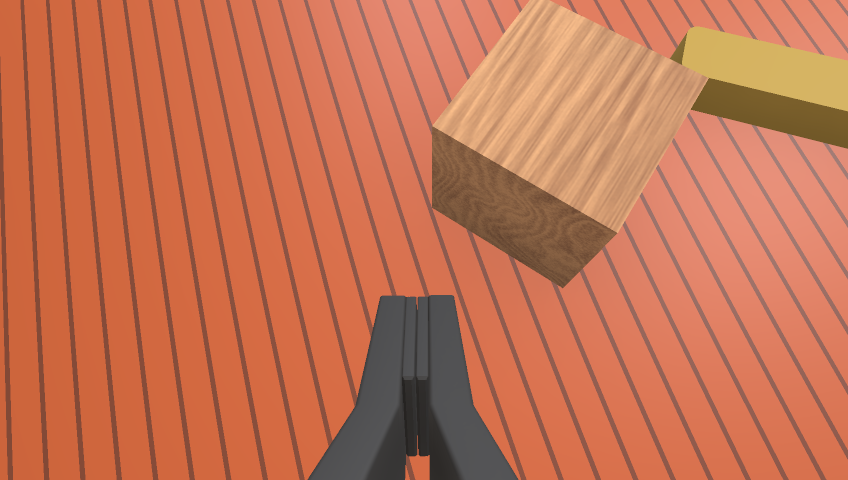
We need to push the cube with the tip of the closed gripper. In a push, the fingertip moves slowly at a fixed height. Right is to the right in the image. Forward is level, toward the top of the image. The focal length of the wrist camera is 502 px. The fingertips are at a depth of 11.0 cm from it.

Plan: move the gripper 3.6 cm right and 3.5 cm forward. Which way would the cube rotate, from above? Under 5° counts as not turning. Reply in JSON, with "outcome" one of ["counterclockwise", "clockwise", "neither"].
{"outcome": "counterclockwise"}

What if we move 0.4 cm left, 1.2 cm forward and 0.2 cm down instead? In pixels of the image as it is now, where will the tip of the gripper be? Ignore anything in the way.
(402, 285)

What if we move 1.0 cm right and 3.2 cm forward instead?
(461, 203)
